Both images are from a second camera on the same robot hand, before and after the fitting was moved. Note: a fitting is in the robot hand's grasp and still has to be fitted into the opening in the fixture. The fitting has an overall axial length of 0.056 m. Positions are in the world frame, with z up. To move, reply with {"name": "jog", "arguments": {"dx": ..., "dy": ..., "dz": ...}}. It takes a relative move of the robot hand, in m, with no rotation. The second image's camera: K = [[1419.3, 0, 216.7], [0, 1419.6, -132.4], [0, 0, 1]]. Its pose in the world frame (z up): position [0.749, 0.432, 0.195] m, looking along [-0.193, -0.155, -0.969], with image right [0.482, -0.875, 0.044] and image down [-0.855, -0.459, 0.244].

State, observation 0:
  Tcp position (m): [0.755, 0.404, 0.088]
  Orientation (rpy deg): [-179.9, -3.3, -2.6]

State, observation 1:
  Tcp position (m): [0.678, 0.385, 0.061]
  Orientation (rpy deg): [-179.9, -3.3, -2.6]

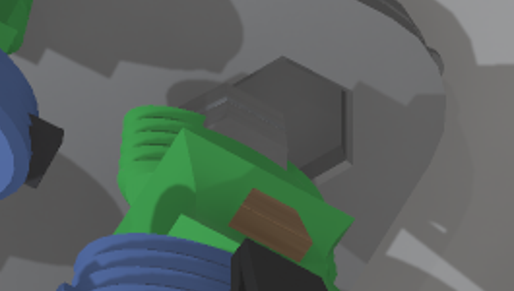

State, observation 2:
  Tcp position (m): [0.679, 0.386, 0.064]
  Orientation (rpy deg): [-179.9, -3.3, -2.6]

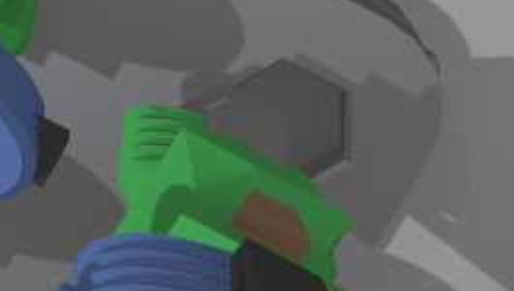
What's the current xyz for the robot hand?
[0.679, 0.386, 0.064]
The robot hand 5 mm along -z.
{"name": "jog", "arguments": {"dx": 0.000, "dy": 0.000, "dz": -0.005}}
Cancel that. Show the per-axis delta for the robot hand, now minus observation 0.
[-0.076, -0.018, -0.024]
